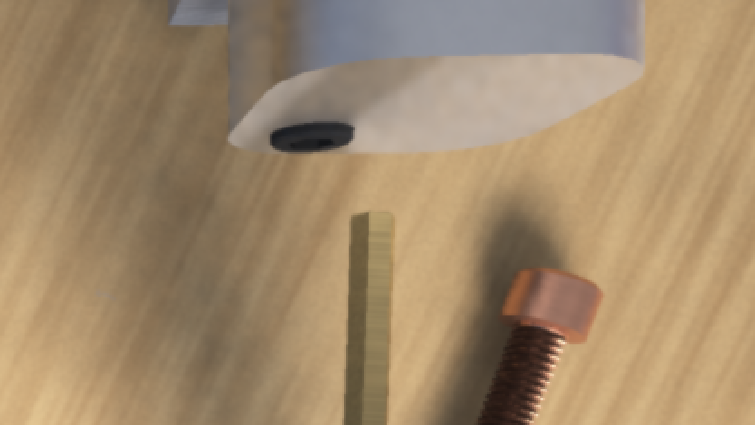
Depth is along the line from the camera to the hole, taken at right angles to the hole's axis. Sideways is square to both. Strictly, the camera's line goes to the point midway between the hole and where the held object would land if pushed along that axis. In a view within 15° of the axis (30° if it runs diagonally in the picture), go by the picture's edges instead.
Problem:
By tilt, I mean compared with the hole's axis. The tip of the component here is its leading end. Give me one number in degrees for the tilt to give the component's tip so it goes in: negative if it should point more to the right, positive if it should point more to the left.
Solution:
+2°
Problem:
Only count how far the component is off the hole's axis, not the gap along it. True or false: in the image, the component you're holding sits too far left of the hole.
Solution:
False
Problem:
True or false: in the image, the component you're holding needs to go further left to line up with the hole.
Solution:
True
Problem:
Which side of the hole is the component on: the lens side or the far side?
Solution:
the far side
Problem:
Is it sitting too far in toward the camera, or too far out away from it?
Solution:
Too far out away from it
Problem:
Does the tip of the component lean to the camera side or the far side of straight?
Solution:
It leans to the far side, by 4°.
